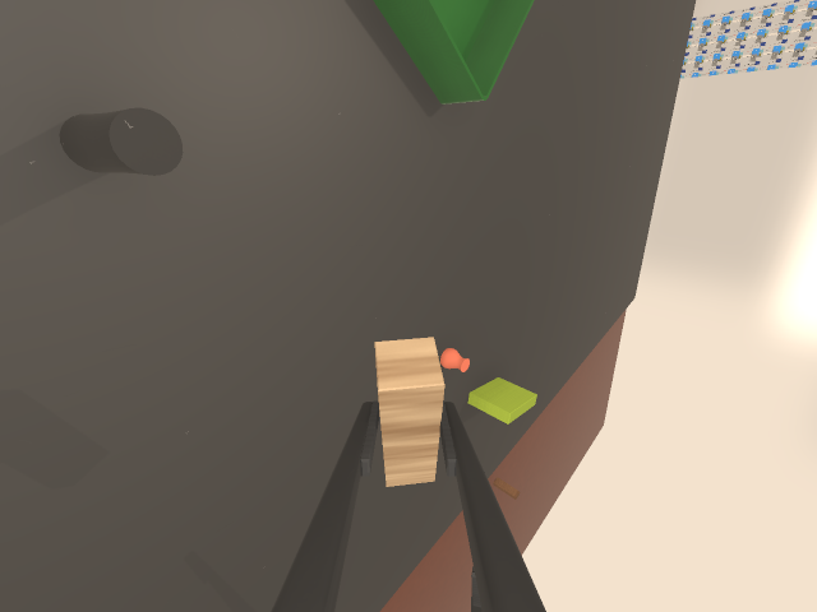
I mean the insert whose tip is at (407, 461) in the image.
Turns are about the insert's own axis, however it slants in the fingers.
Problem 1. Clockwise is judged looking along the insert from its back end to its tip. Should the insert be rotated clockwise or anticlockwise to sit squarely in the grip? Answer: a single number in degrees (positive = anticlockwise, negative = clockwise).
-7
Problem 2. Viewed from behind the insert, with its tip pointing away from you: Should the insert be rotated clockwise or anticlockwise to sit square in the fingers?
Clockwise
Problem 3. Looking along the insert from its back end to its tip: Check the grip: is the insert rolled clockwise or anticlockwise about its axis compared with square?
Anticlockwise
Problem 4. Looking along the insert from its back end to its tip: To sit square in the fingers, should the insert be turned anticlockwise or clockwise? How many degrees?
7 degrees clockwise
